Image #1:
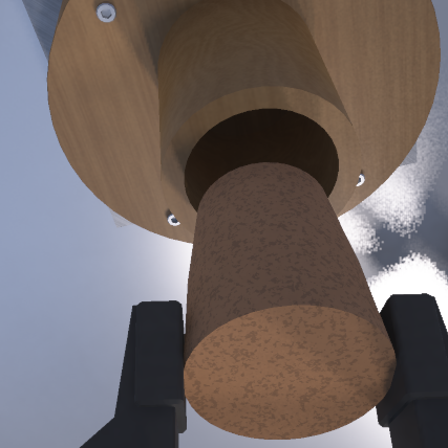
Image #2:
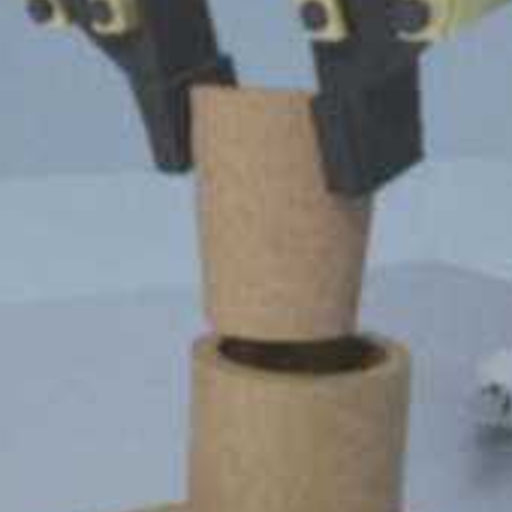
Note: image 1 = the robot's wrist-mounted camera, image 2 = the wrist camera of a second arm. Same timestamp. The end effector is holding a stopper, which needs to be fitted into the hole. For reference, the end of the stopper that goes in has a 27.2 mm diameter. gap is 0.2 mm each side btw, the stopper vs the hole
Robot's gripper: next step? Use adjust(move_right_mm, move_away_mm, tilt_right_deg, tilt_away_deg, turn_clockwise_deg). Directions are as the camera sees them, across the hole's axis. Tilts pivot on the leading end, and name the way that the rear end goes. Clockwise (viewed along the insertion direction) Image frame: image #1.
adjust(1.3, -5.0, 2, 2, 0)
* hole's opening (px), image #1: (261, 176)
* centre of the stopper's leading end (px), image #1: (262, 217)
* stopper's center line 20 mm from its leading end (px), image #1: (275, 297)
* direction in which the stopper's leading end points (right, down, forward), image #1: [-0.02, -0.64, 0.77]
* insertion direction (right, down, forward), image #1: [-0.06, -0.66, 0.75]
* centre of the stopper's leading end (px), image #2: (280, 323)
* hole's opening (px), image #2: (302, 350)
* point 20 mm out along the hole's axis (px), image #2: (308, 227)
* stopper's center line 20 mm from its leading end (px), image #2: (285, 195)
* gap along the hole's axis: 5 mm
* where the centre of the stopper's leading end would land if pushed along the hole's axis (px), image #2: (279, 355)
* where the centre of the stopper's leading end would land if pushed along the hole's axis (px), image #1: (259, 199)
